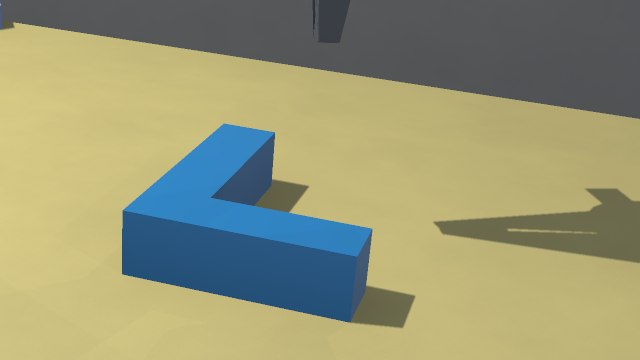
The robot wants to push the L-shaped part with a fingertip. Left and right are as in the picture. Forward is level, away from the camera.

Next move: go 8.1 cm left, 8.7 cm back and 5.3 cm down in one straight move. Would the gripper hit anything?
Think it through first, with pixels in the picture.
Path of the gripper's tip: [325, 38] to [88, 227]
Height above the table: 8.5 cm to 3.2 cm
Nothing is in the way.
Answer: No
